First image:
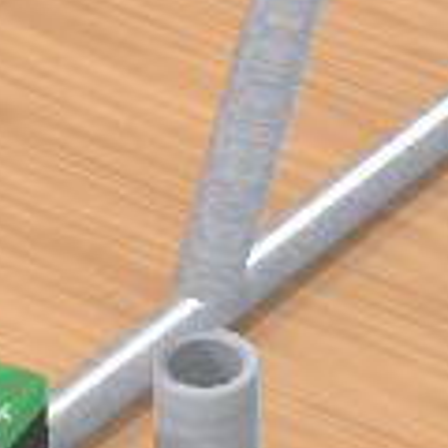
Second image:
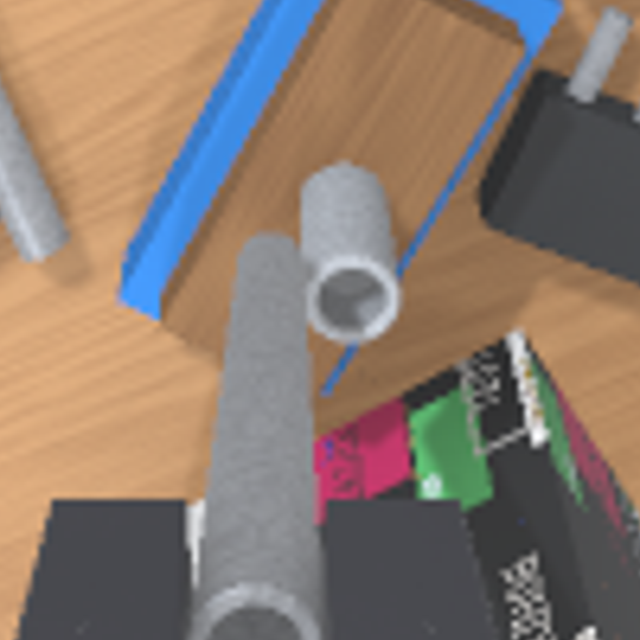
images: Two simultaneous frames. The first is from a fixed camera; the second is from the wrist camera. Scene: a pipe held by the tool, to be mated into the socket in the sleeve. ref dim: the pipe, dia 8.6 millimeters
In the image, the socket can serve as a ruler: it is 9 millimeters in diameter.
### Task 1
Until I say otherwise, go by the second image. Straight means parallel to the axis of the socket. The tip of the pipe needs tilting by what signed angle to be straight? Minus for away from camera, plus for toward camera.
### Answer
+16°
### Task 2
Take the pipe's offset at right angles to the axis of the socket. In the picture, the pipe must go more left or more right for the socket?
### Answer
More right
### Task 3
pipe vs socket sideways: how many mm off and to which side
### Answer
10 mm, left
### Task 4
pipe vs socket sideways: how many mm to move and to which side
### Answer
10 mm, right
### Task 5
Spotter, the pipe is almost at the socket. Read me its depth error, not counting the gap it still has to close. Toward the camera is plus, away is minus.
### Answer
+7 mm
